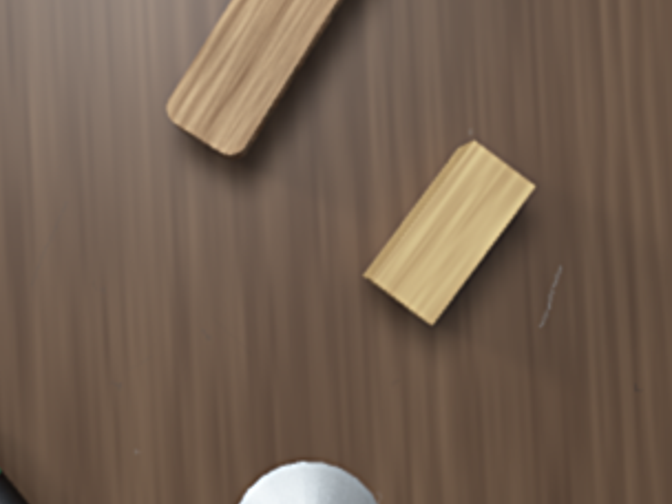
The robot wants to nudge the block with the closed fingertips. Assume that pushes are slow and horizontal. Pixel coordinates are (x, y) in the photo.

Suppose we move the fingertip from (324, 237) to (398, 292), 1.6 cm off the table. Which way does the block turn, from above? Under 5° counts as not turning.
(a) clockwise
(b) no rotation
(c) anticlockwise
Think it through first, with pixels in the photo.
In the photo, it goes mostly right.
The center of mass is at (445, 232).
The push's line passes below the center of mass.
Pushing right, below the center of mass, turns it counterclockwise.
Answer: c
